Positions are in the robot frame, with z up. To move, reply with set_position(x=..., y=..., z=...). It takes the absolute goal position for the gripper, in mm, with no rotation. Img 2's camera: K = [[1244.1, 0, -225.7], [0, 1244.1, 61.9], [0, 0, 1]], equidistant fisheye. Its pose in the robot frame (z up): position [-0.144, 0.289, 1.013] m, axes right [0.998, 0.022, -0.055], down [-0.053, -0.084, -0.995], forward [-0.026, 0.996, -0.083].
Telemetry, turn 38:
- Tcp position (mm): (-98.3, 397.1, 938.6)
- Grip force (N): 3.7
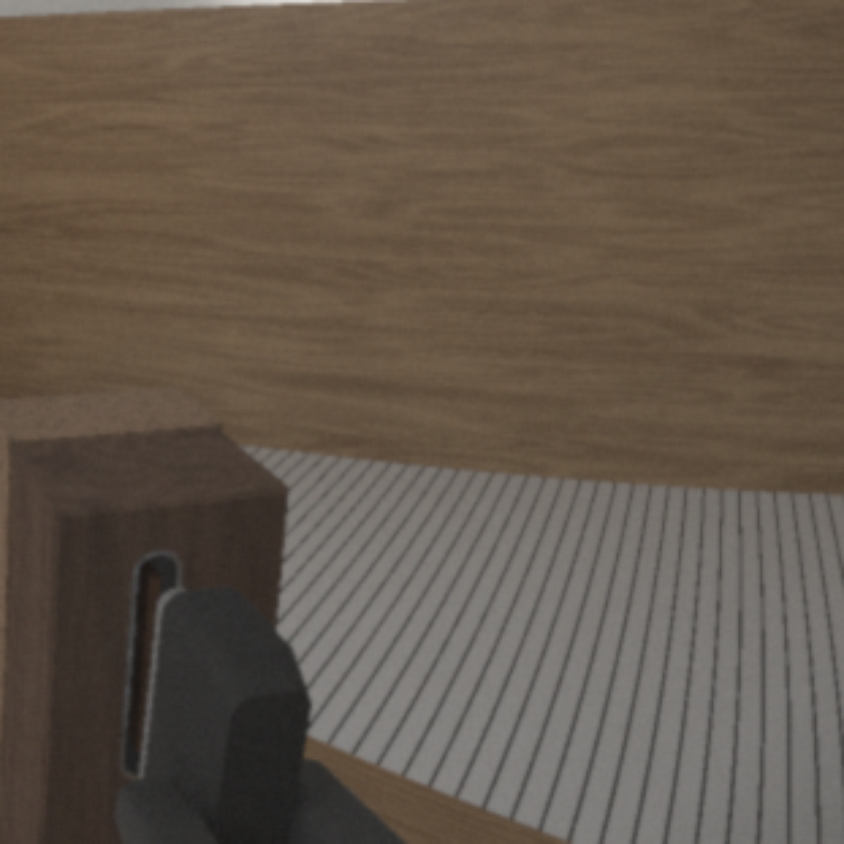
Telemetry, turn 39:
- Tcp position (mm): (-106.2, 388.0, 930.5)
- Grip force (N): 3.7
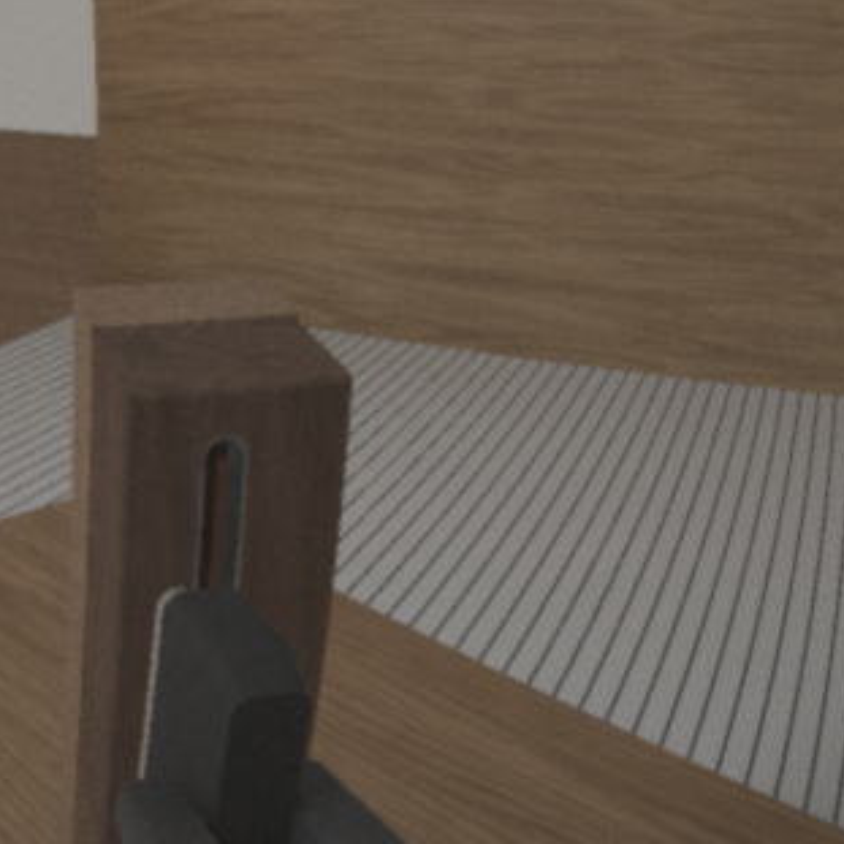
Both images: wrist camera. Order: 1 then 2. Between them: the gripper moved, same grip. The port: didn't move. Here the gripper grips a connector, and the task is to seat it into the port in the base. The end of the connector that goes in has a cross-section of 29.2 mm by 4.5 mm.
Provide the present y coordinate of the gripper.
388.0
